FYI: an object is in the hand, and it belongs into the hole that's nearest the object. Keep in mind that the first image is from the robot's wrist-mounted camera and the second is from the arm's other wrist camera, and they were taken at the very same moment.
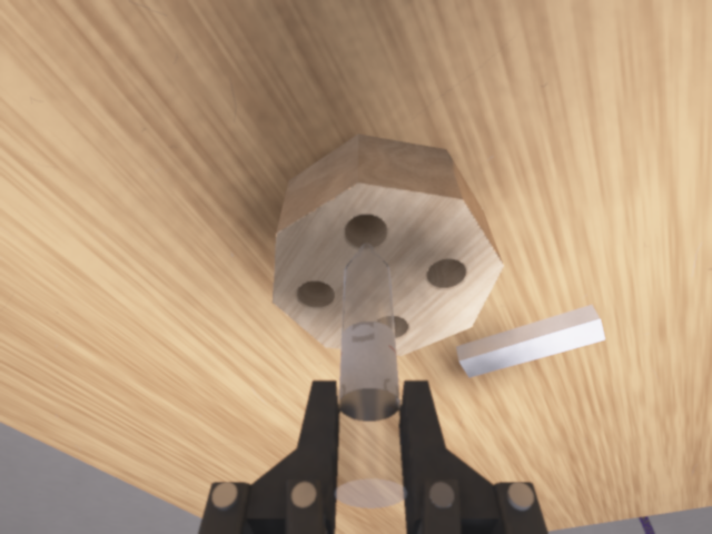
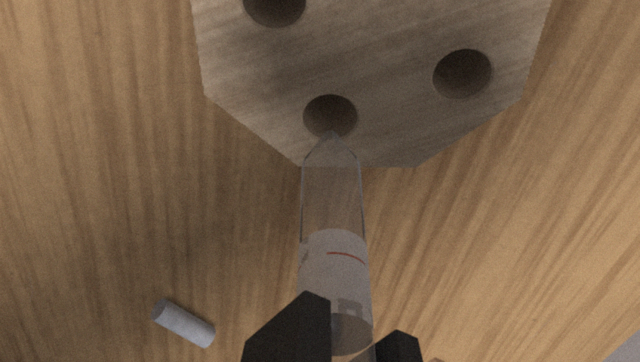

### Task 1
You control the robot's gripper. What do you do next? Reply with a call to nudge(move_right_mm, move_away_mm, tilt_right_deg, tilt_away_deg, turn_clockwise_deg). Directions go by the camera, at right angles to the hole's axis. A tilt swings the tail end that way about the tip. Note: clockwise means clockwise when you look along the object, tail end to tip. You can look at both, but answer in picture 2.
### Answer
nudge(0.0, 0.2, 0, 0, 0)
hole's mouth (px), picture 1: (366,233)
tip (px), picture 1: (366,247)
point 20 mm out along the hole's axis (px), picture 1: (366,266)
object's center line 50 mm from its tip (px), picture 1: (368,353)
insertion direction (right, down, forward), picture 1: [0.00, -0.67, 0.74]
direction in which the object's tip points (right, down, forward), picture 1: [0.00, -0.67, 0.74]
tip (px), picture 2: (330,136)
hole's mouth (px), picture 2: (330,118)
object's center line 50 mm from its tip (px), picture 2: (333,270)
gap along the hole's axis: 9 mm
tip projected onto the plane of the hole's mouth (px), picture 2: (329,118)
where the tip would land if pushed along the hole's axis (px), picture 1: (366,233)
